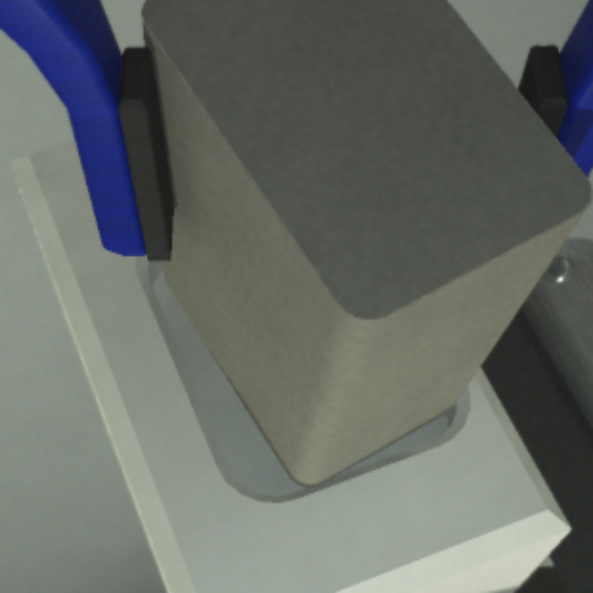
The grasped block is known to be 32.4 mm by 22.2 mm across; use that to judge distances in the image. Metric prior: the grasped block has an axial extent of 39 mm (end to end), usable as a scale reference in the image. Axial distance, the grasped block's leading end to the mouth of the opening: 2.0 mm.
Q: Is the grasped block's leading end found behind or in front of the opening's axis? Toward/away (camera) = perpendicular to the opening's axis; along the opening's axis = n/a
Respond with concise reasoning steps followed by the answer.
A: Leading end at [308, 335], opening at [297, 326]
Gap along the axis ≈ 2.0 mm
Pushed straight in, it lands at [307, 344]
Its miss has a component of 17.2 px toward the viewer
Scale that way ≈ 7.2 px/mm
Offset = 17.2 / 7.2 = 2.4 mm
Answer: In front
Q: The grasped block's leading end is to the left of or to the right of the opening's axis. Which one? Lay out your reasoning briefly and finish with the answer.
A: Leading end at [308, 335], opening at [297, 326]
Gap along the axis ≈ 2.0 mm
Pushed straight in, it lands at [307, 344]
Its miss has a component of 11.5 px to the right
Scale that way ≈ 8.4 px/mm
Offset = 11.5 / 8.4 = 1.4 mm
Answer: Right
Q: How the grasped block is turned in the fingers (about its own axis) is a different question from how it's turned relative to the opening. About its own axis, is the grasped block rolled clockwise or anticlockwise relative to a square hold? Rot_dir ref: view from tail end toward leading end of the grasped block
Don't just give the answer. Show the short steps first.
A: Across its leading end, its midline runs from [226, 378] to [387, 293]
Square in the fingers, that would run from [213, 332] to [402, 338]
So it's rolled about 31° anticlockwise
Answer: Anticlockwise
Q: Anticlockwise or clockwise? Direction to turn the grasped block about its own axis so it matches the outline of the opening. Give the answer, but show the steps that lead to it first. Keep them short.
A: Across its leading end, its midline runs from [226, 378] to [387, 293]
Matched to the opening, that would run from [219, 365] to [394, 306]
So it's rolled about 10° anticlockwise
Answer: Clockwise
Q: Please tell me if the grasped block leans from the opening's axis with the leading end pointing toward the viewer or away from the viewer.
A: Away
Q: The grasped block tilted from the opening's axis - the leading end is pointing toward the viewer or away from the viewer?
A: Away
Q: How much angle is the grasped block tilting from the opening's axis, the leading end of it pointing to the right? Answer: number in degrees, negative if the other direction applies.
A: -4
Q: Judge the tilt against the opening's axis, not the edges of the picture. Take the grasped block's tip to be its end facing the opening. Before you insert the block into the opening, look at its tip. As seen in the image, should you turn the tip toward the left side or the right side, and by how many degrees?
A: The right side, 4 degrees
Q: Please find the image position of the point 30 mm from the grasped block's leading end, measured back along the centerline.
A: [345, 174]
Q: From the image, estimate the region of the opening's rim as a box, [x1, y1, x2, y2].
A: [134, 174, 475, 505]
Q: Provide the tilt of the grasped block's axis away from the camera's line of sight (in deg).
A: 27°
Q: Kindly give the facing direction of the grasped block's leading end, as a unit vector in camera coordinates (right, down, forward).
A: [-0.06, 0.29, 0.96]
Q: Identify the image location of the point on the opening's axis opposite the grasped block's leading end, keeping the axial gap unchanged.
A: [298, 317]
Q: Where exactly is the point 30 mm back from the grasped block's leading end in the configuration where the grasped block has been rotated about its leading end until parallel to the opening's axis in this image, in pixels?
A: [325, 145]
